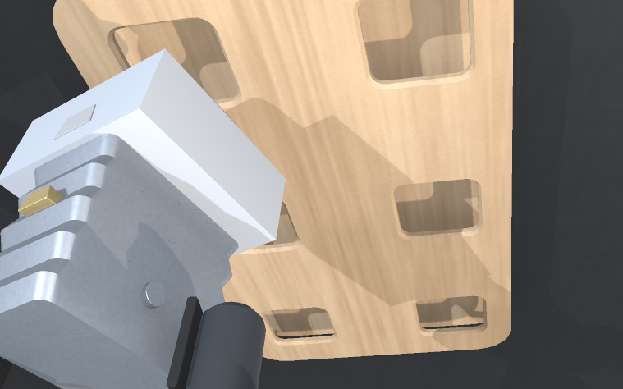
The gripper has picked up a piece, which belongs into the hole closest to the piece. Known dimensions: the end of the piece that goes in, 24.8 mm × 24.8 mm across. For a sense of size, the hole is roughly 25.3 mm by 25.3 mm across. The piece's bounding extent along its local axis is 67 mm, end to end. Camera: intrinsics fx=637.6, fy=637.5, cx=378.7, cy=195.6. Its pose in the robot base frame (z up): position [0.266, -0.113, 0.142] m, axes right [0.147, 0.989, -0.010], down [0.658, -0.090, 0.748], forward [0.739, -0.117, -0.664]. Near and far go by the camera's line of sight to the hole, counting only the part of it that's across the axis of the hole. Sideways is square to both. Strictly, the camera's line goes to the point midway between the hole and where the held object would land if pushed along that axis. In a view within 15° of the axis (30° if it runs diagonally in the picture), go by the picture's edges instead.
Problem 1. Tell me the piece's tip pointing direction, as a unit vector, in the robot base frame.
[0.04, -0.01, -1.00]
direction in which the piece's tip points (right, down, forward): [0.01, -0.72, 0.69]
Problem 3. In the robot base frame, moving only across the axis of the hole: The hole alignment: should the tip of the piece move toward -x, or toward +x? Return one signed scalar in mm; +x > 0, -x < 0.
-7
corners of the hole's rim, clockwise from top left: (105, 32), (208, 19), (241, 102), (149, 113)
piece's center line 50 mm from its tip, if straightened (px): (118, 291)
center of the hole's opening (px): (177, 69)
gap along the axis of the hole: 11 mm
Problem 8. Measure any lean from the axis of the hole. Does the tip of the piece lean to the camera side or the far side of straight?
It leans to the far side, by 2°.
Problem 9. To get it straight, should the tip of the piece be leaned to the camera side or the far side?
Lean it 2° to the camera side.
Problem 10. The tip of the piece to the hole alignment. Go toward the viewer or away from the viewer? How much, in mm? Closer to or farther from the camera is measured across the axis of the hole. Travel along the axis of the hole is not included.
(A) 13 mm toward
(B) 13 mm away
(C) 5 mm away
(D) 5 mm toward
D
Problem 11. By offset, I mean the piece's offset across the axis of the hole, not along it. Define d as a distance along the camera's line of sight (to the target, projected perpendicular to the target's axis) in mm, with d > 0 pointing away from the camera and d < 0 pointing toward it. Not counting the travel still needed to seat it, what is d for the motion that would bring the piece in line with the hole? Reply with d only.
-5
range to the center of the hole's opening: 16.9 cm
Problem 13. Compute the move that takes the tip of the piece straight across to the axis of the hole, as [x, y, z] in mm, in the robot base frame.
[-6.5, 0.3, 0.0]
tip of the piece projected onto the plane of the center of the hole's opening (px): (185, 90)
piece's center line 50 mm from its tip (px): (115, 286)
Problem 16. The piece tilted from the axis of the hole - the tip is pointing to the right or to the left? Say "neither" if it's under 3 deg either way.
neither
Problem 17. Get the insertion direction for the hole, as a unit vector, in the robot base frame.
[0.00, 0.00, -1.00]
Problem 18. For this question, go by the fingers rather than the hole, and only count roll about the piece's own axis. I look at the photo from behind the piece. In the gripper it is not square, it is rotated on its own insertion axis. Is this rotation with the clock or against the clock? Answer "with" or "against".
against
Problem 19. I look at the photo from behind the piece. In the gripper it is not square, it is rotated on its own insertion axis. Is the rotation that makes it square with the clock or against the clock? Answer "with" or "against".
with
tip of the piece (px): (176, 118)
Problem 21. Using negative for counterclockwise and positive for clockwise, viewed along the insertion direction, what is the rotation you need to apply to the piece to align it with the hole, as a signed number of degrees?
+21°
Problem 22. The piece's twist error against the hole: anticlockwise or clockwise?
The twist error is anticlockwise.
